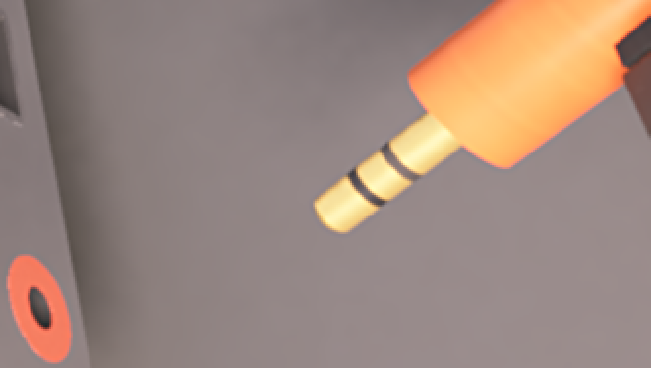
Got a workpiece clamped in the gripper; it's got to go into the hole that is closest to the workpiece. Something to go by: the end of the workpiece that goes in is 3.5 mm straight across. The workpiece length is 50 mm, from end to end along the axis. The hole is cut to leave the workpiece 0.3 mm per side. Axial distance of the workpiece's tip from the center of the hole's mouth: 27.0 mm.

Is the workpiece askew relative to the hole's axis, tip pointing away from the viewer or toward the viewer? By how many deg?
7° away
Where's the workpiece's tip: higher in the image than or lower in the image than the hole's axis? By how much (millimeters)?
0.6 mm higher
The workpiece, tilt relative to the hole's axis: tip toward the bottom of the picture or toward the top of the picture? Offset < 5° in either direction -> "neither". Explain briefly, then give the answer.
Tip at [326, 218]
20 mm back along its center line: [523, 68]
If it were straight, that would be at [587, 144]
The difference has a component of 91.8 px toward the top of the picture
At about 13.79 px/mm, that's 91.8 / 13.79 = 6.7 mm
Its back end leans asin(6.7 / 20) = 20° that way, so its tip points toward the bottom of the picture
Final answer: Down
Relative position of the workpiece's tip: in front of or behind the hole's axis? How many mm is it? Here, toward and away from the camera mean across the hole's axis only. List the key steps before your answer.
Tip at [326, 218], hole at [39, 307]
Gap along the axis ≈ 27.0 mm
Pushed straight in, it lands at [50, 298]
Its miss has a component of 13.1 px away from the viewer
Scale that way ≈ 4.89 px/mm
Offset = 13.1 / 4.89 = 2.7 mm
Final answer: 2.7 mm behind
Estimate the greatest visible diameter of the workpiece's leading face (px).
32
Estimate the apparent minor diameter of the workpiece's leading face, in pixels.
11
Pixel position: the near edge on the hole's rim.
[29, 310]
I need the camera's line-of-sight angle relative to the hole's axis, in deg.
62
